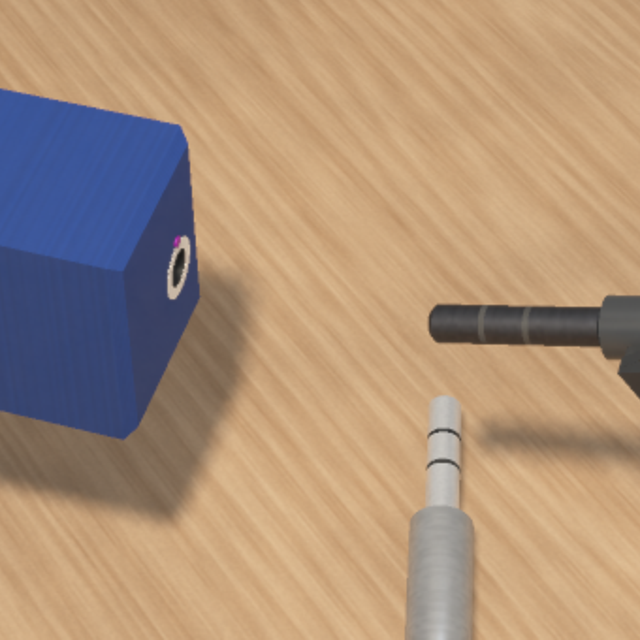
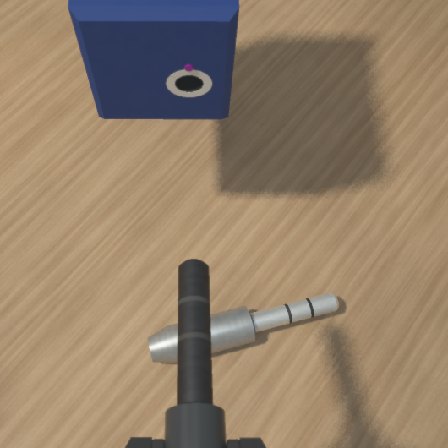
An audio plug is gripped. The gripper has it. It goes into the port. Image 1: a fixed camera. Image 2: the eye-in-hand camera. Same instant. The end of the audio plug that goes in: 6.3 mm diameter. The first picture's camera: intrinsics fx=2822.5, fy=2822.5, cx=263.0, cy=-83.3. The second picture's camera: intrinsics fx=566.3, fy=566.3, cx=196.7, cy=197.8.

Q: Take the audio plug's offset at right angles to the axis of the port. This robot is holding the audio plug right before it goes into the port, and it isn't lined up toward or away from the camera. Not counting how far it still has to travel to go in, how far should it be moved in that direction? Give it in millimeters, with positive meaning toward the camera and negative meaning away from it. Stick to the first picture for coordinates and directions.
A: +1.7 mm
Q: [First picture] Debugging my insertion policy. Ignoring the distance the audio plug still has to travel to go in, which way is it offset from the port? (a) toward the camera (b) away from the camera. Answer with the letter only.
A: b
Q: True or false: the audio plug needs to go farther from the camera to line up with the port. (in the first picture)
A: False
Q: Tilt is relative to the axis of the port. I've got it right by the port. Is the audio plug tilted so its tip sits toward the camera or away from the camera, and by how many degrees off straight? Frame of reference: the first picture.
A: Tip away from the camera, 11°
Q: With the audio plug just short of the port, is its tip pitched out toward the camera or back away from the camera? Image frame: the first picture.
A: Back away from the camera
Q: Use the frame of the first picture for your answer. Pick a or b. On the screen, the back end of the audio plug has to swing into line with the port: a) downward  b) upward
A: a
